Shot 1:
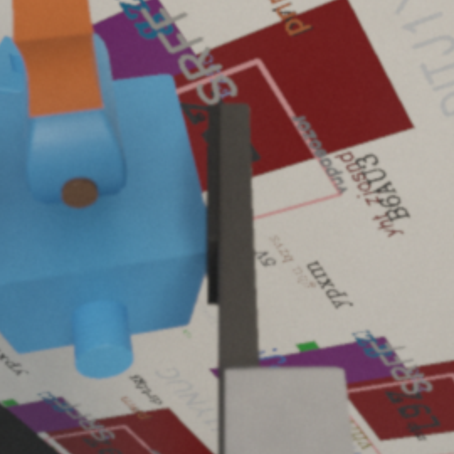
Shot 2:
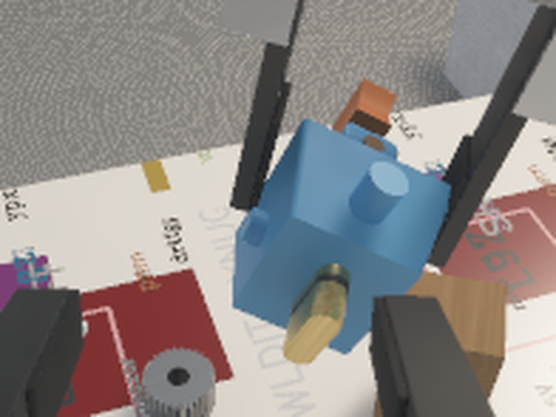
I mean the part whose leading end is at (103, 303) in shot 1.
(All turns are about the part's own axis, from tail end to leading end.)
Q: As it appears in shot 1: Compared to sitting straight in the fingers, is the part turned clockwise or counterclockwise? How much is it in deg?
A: Counterclockwise, 11°
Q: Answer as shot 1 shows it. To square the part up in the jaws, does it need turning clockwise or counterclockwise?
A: Clockwise
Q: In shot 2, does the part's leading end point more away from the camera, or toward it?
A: Toward
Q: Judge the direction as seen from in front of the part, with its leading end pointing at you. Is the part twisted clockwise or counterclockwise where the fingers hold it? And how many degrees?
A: Clockwise, 11°
